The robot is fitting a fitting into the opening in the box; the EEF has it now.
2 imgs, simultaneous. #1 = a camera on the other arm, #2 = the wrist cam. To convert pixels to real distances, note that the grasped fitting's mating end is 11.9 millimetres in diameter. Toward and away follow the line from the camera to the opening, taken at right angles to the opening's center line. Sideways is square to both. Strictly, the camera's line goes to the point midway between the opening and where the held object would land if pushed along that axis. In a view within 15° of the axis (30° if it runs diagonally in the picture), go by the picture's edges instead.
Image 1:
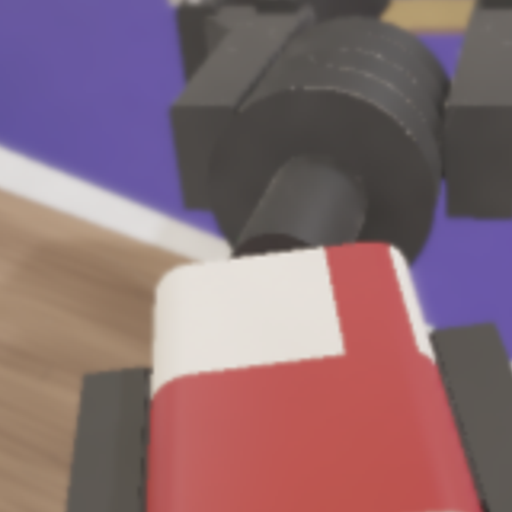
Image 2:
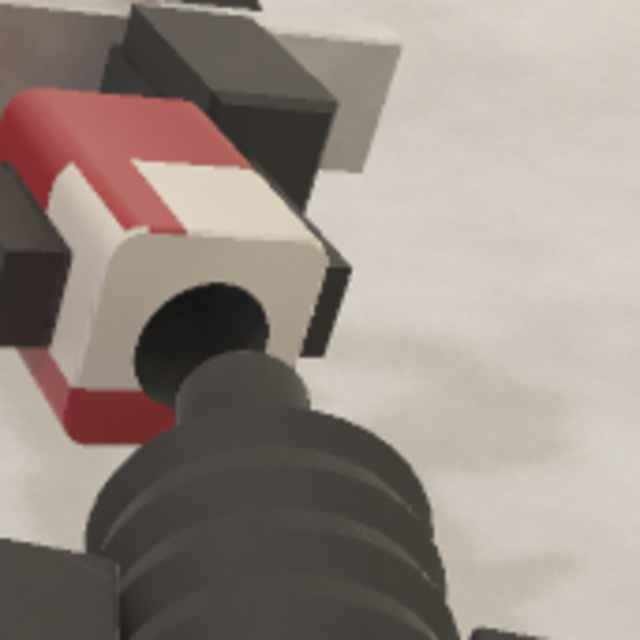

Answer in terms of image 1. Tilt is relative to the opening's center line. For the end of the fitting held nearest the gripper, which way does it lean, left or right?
right

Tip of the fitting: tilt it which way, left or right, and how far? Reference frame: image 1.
18° to the right

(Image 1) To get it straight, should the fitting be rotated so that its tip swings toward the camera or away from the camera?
Away from the camera
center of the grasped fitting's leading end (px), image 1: [280, 281]
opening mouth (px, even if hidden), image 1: [283, 350]
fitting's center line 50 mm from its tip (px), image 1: [361, 108]
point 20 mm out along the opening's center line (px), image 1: [269, 232]
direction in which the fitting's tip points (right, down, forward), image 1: [-0.23, 0.49, -0.84]
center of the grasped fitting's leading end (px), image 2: [241, 403]
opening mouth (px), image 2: [201, 347]
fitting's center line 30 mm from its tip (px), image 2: [268, 637]
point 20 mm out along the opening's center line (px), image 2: [290, 466]
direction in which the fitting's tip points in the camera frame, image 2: [-0.02, -0.64, 0.77]
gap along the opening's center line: 10.4 mm
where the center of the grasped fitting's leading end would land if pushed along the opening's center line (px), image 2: [197, 344]
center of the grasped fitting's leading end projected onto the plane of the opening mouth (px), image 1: [288, 347]
